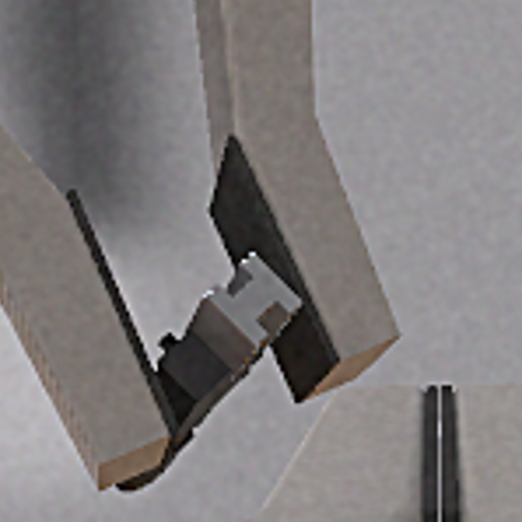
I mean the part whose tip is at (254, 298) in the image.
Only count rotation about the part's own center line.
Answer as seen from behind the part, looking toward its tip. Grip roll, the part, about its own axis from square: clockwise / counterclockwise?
Clockwise
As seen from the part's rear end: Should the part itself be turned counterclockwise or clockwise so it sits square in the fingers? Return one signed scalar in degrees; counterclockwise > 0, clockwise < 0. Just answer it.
+21
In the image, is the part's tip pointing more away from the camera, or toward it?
Toward
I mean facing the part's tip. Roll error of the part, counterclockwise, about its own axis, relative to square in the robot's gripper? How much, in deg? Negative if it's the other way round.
+21
